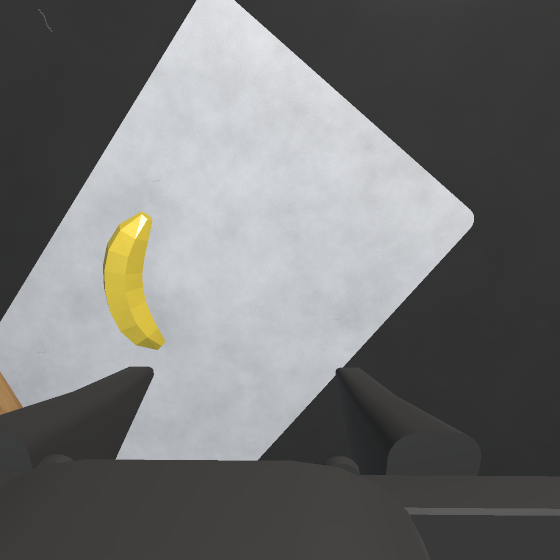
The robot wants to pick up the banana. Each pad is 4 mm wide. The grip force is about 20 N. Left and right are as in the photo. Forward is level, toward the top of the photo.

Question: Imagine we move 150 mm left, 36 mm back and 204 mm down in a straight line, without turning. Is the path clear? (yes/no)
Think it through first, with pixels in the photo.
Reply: Path of the gripper's tip: (244, 372) to (96, 288)
Height above the table: 207 mm to 4 mm
After 231 mm, a finger hits the banana at (132, 291).
Answer: no
